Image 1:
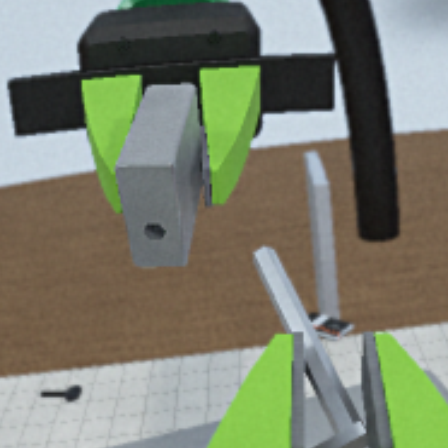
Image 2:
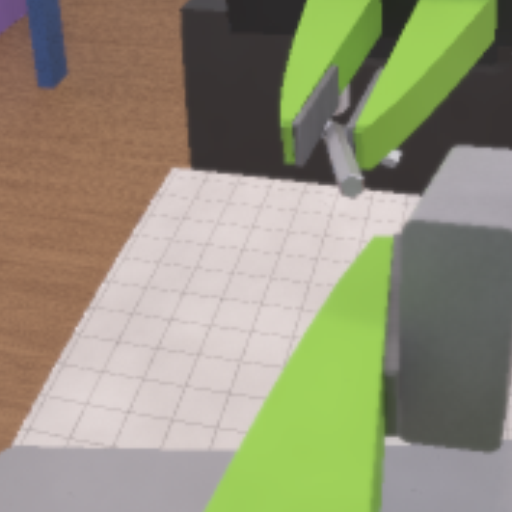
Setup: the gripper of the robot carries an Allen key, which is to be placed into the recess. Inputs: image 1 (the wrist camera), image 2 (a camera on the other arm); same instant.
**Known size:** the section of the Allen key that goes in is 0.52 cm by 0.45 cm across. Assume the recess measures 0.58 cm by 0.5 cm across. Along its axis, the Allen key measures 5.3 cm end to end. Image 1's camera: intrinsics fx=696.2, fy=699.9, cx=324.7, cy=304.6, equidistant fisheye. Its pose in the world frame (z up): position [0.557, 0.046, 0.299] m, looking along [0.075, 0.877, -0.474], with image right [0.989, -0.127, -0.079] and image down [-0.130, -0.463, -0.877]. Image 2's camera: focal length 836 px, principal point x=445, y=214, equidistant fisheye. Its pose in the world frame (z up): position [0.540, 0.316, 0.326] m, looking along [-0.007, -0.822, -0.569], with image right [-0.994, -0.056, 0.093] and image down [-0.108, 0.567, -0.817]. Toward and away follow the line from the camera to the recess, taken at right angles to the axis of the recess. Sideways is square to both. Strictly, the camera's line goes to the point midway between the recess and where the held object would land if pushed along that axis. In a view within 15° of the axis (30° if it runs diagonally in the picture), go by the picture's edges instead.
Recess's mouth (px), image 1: x=154, y=231
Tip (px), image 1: x=263, y=254
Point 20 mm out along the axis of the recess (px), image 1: x=140, y=288
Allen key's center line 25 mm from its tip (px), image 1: x=302, y=336
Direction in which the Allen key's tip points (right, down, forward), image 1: [-0.36, -0.67, 0.65]
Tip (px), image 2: x=352, y=186
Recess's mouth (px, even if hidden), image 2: x=485, y=260
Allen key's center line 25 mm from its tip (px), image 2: x=341, y=155
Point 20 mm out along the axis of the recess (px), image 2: x=495, y=223
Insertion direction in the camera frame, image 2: [-0.15, 0.30, -0.94]
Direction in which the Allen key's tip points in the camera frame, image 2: [0.20, 0.30, -0.93]
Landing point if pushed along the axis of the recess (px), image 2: x=328, y=211
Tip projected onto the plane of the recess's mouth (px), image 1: x=266, y=210

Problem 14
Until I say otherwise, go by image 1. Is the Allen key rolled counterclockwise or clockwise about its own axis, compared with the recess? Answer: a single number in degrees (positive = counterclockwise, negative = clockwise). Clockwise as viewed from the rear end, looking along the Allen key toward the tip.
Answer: 24

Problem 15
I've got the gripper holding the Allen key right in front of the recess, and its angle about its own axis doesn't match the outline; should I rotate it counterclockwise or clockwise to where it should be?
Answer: Rotate it 24° clockwise.

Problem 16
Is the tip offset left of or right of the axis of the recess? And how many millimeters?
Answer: Right, 25.4 mm

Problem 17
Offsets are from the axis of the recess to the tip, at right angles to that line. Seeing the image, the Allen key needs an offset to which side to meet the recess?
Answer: The left

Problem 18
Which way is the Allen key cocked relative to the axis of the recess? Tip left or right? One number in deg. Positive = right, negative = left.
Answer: -20

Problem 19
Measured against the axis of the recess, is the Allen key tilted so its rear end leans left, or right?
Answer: Right

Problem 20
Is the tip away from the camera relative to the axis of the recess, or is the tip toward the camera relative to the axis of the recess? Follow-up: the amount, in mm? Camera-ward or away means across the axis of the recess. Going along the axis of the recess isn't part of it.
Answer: Toward, 11.9 mm

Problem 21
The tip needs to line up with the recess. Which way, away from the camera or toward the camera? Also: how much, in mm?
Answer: Away, 11.9 mm
